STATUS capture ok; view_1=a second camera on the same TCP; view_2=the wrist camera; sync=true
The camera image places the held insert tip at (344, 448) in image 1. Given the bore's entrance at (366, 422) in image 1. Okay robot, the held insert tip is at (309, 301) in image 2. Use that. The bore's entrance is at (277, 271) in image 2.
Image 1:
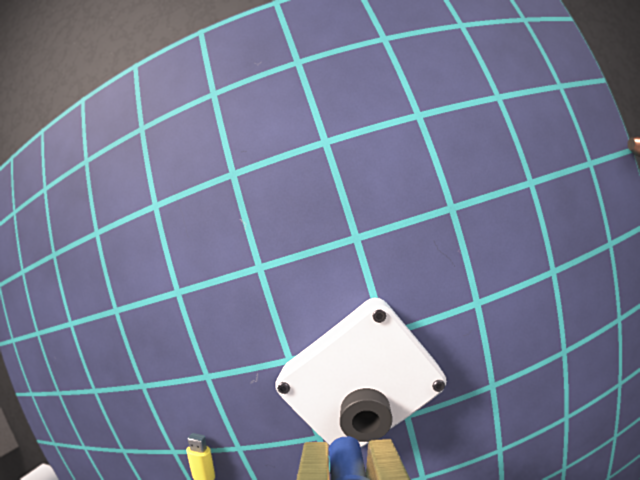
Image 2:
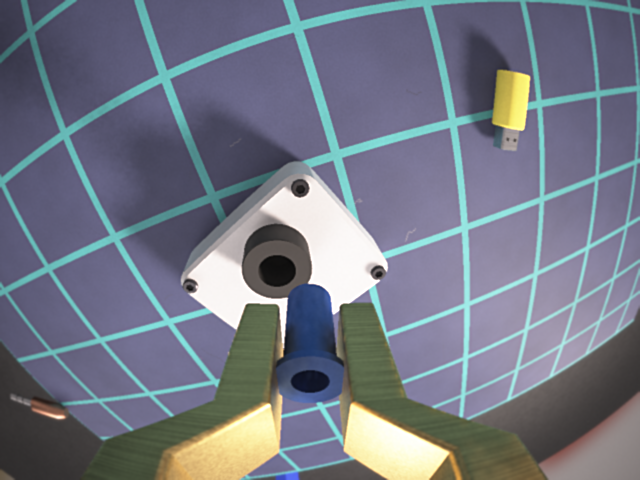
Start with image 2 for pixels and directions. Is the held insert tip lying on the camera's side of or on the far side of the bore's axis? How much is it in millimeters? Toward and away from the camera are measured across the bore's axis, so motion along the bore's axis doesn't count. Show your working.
Image 2: leading end at (309, 301), bore at (277, 271)
Image 1: leading end at (344, 448), bore at (366, 422)
Let g be the gap along the axis, d the offset away from image 2's camera, and s the offset to the right in image 2
s ≈ 9.3 mm
In image 2 it looks 9.0 mm out along the axis: 0.54 g + 0.84 d - 0.06 s = 9.0
In image 1 it looks 11.0 mm out along the axis: 0.53 g - 0.84 d - 0.05 s = 11.0
Solving: g = 19.6 mm, d = -1.3 mm
So: camera's side, 1.3 mm
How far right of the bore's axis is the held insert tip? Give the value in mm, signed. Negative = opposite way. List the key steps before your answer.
Leading end at (309, 301), bore at (277, 271)
Gap along the axis ≈ 19.5 mm
Pushed straight in, it lands at (303, 266)
Its miss has a component of 27.0 px right
Scale that way ≈ 2.9 px/mm
Offset = 27.0 / 2.9 = 9.3 mm
So: 9.3
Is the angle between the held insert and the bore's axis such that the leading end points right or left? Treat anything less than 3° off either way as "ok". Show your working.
Leading end at (309, 301)
20 mm back along its center line: (309, 351)
If it were straight, that would be at (317, 350)
The difference has a component of 7.8 px left
At about 4.08 px/mm, that's 7.8 / 4.08 = 1.9 mm
Its rear end leans asin(1.9 / 20) = 5° that way, so its leading end points right
So: right
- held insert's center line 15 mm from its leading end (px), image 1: (347, 470)
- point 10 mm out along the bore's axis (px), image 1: (366, 433)
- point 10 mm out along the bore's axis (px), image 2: (277, 288)
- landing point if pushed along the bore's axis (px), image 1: (346, 424)
